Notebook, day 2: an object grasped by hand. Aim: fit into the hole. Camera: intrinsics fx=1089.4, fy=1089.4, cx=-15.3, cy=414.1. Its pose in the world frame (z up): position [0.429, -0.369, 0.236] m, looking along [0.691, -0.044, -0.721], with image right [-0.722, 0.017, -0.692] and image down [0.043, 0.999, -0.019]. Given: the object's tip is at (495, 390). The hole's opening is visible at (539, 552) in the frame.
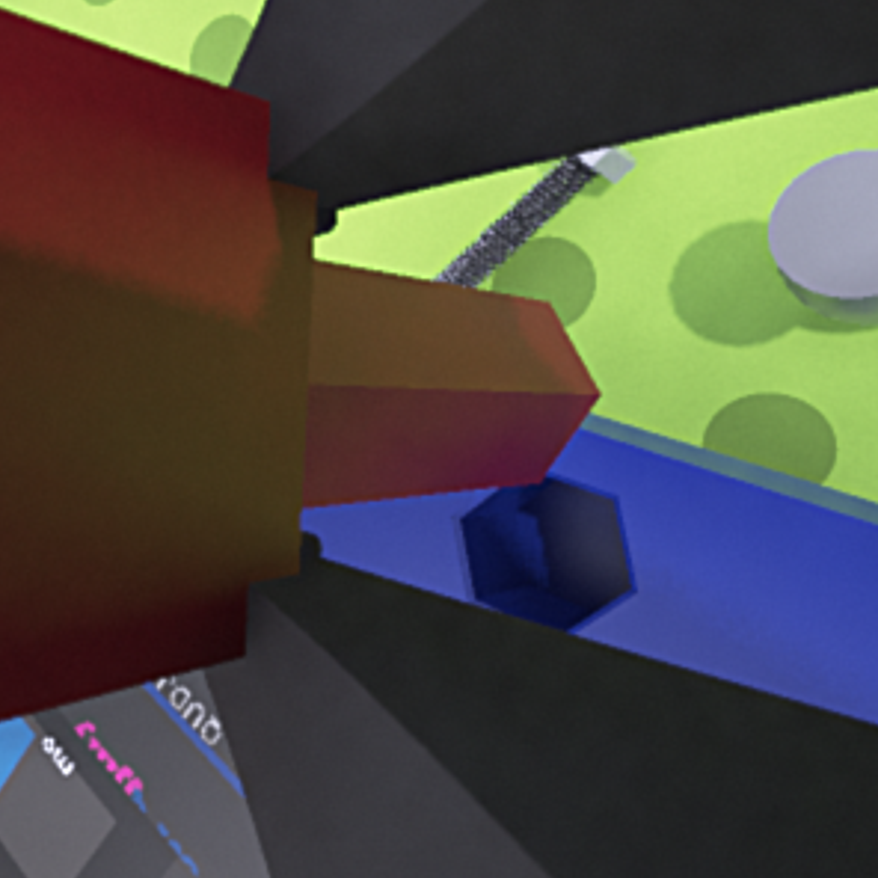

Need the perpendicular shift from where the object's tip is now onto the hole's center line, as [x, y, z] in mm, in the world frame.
[6.6, 25.0, 0.0]
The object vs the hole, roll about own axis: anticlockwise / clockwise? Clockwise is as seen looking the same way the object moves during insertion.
Anticlockwise
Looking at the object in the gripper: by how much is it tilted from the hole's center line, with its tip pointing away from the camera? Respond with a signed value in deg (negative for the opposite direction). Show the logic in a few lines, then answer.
Tip at (495, 390)
50 mm back along its center line: (299, 383)
If it were straight, that would be at (324, 374)
The difference has a component of 26.2 px further from the camera
At about 8.91 px/mm, that's 26.2 / 8.91 = 2.9 mm
Its rear end leans asin(2.9 / 50) = 3° that way, so its tip points nearer to the camera
Answer: -3
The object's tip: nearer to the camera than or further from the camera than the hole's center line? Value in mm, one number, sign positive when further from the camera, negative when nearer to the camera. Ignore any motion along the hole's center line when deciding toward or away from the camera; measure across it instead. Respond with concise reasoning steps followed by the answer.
Tip at (495, 390), hole at (539, 552)
Gap along the axis ≈ 37.3 mm
Pushed straight in, it lands at (576, 399)
Its miss has a component of 55.1 px nearer to the camera
Scale that way ≈ 6.62 px/mm
Offset = 55.1 / 6.62 = 8.3 mm
Answer: -8.3
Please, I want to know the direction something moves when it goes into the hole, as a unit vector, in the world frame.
[0.00, 0.00, -1.00]
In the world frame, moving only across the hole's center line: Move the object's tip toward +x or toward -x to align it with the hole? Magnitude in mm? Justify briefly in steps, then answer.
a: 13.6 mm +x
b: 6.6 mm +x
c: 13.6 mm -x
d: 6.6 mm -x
Move toward the bottom of the picture ≈ 24.5 mm, along [-0.07, 1.00, 0.00]
Move further from the camera ≈ 8.3 mm, along [1.00, 0.07, 0.00]
x: 24.5 × -0.07 + 8.3 × 1.0 = 6.6 mm
Answer: b
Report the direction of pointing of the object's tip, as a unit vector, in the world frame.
[-0.06, -0.02, -1.00]
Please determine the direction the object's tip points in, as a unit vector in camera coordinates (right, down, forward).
[0.73, 0.00, 0.68]
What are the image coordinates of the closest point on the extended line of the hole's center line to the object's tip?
(453, 571)
